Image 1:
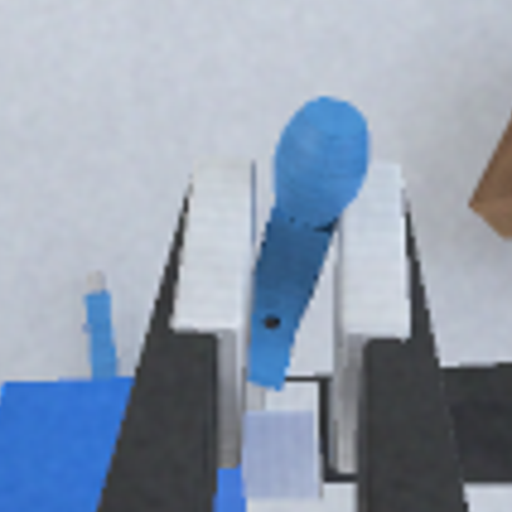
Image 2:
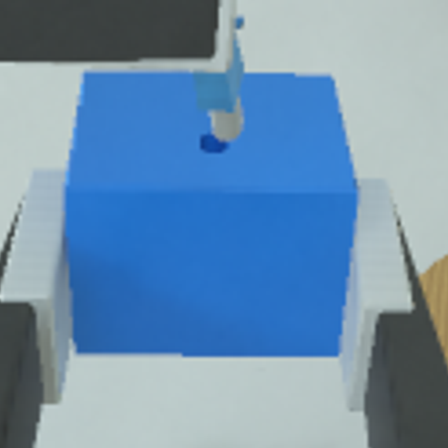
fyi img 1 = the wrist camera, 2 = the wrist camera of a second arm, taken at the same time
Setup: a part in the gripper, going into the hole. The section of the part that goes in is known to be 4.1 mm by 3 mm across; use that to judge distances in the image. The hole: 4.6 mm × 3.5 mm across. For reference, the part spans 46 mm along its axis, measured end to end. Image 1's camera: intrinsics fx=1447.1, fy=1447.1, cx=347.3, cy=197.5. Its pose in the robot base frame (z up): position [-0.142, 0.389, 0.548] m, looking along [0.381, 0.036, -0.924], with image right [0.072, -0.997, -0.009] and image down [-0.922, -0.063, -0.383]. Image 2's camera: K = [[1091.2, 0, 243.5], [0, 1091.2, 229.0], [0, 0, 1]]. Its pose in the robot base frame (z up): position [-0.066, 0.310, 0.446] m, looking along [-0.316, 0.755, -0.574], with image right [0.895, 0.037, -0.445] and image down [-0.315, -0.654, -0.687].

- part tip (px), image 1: [248, 399]
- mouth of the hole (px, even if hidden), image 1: [133, 475]
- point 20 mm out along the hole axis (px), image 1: [106, 354]
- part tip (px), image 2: [228, 127]
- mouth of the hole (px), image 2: [214, 143]
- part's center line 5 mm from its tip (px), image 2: [222, 94]
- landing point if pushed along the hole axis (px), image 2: [225, 212]
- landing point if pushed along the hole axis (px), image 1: [258, 463]
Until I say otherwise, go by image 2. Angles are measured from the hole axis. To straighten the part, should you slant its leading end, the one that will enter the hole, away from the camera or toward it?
toward
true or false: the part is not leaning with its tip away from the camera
false
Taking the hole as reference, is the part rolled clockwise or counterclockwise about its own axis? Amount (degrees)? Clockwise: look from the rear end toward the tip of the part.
Hard to tell from this view: probably between 29° clockwise and 5° counterclockwise. I'd look again from closer, or from another side.
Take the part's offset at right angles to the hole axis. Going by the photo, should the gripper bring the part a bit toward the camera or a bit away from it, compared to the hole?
A bit away from the camera, 15 mm.
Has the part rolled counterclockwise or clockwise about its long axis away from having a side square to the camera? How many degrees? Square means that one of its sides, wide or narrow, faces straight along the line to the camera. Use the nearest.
Hard to tell from this view: somewhere between 24° clockwise and 21° counterclockwise. I'd look again from closer, or from another side.
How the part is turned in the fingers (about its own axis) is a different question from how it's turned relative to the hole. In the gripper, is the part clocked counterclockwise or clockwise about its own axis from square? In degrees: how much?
Hard to tell from this view: probably between 34° clockwise and 1° clockwise. A closer look or another angle would help.
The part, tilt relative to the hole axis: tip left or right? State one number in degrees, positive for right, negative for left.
9
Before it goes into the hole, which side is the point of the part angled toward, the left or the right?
It's angled toward the right.
